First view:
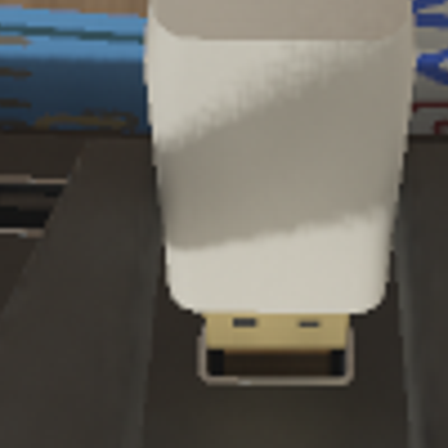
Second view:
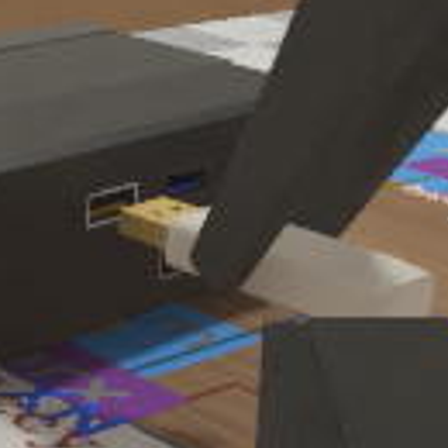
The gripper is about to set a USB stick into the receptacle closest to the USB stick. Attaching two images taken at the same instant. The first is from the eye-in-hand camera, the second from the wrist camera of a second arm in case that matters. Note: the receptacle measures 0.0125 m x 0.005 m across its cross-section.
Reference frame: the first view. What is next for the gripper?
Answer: It's lined up and straight, so slide it straight in.
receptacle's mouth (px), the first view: [276, 353]
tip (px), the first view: [276, 325]
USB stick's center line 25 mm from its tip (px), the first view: [278, 196]
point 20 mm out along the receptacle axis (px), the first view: [277, 260]
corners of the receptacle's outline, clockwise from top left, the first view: [207, 327], [346, 328], [346, 378], [206, 376]
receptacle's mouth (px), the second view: [112, 205]
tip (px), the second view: [140, 214]
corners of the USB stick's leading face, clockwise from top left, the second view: [119, 208], [163, 196], [161, 220], [118, 233]
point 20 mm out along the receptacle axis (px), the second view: [201, 235]
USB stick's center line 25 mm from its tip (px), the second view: [257, 254]
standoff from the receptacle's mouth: 6.7 mm
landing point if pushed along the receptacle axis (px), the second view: [112, 205]
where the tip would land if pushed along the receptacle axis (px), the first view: [276, 353]
